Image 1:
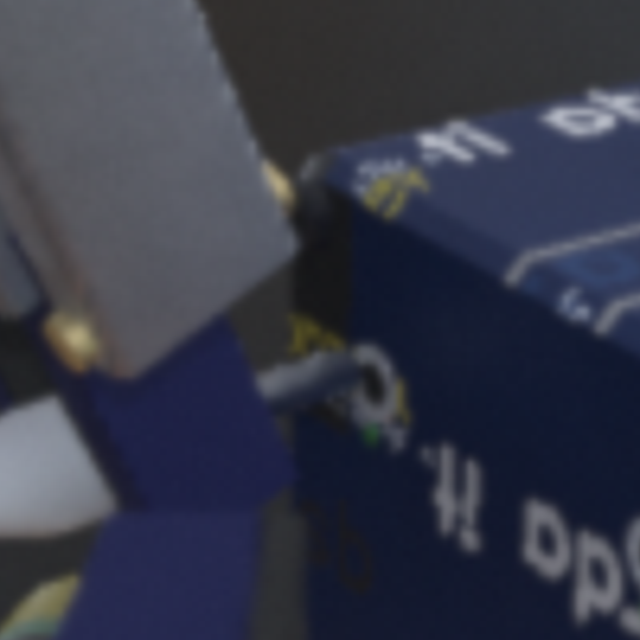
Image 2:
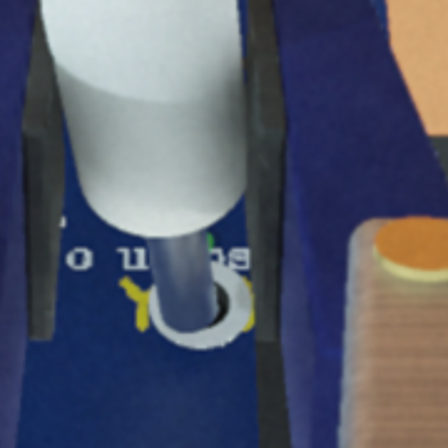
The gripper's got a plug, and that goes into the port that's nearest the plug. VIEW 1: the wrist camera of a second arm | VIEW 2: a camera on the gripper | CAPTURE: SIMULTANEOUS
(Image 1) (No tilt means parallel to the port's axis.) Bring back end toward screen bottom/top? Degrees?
Toward screen top, 3°
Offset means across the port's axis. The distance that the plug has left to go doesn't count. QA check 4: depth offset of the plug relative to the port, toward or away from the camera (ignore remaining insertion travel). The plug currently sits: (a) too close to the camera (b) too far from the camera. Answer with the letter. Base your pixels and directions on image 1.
a
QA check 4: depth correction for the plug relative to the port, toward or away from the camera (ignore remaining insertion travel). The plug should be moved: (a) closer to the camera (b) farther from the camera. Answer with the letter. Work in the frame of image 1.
b
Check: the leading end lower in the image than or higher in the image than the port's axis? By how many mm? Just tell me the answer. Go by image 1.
higher, 1.9 mm
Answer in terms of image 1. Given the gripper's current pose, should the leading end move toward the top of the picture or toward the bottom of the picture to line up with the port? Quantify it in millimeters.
down, 1.9 mm
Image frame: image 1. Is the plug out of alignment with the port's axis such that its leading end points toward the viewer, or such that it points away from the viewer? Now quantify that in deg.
away, 5°
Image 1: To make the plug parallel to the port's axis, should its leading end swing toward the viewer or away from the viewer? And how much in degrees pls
toward, 5°
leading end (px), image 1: (351, 368)
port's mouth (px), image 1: (373, 384)
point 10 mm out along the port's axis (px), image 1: (280, 409)
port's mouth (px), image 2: (200, 303)
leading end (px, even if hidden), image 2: (189, 313)
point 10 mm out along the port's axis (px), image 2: (202, 225)
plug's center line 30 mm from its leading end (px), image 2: (145, 43)
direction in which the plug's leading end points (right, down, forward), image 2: [0.10, 0.62, 0.78]
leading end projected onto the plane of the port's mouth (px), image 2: (188, 335)
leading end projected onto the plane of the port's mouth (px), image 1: (379, 361)
